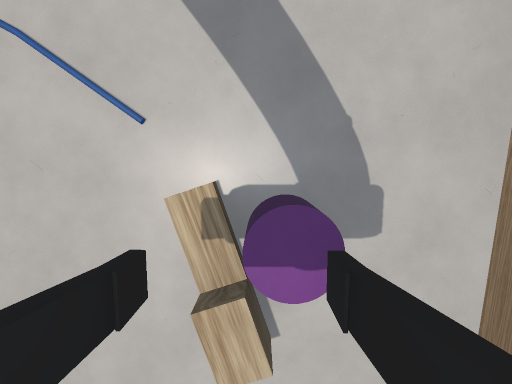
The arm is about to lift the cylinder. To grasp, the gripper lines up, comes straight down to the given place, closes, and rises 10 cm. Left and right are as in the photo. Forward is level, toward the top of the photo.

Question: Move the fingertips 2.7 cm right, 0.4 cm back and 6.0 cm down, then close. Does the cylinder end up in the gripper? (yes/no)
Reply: yes
